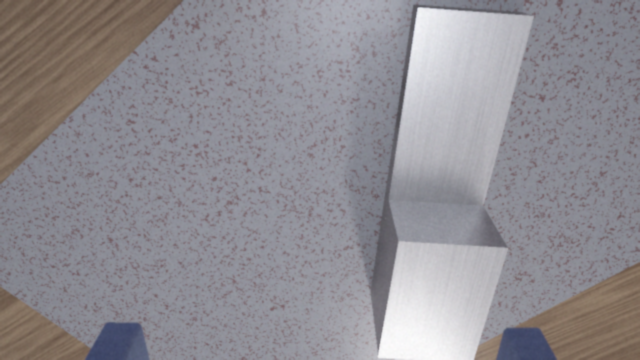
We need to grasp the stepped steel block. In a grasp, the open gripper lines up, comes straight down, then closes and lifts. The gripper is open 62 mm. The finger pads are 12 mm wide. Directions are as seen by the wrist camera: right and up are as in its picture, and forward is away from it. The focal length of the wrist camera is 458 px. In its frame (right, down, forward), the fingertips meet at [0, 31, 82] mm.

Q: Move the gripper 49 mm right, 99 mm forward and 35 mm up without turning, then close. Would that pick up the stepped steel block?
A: No.

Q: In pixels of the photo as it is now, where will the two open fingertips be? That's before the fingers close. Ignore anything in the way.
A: [366, 167] and [523, 169]

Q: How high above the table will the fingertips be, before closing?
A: 19 mm

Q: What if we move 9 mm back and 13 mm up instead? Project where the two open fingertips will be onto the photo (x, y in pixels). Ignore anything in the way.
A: [127, 290] and [518, 294]
